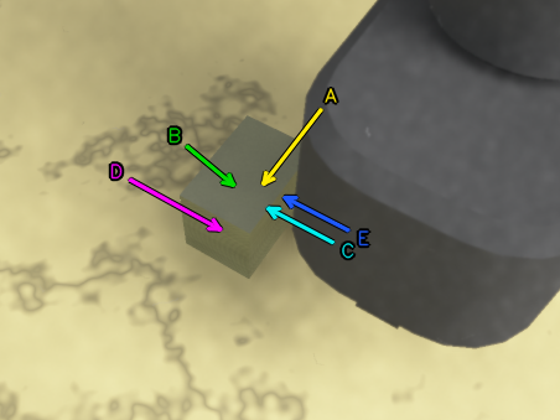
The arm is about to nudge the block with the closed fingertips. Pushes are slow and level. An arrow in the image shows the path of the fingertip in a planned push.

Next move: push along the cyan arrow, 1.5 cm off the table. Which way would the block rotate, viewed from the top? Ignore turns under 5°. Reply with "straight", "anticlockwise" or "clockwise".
straight
